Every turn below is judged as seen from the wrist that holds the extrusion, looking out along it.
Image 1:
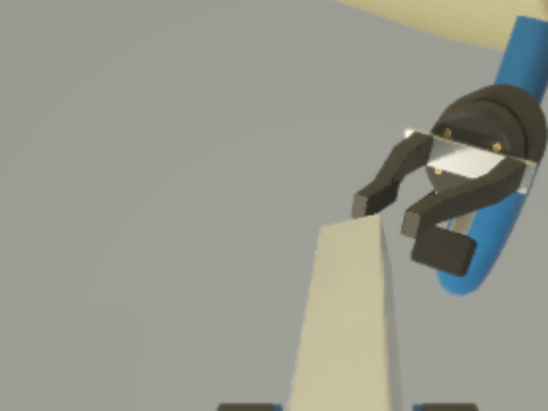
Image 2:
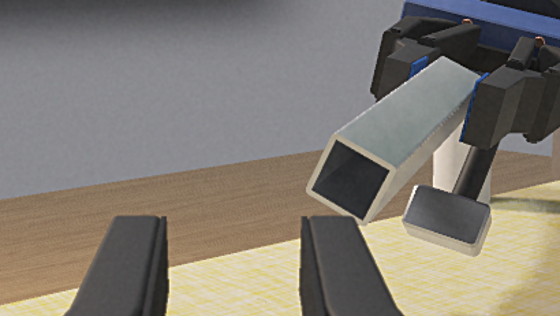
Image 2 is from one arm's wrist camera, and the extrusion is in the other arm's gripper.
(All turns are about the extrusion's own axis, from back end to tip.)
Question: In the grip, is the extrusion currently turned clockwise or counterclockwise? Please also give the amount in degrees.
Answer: 14° counterclockwise
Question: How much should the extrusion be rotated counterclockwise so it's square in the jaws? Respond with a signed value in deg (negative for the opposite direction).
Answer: -14
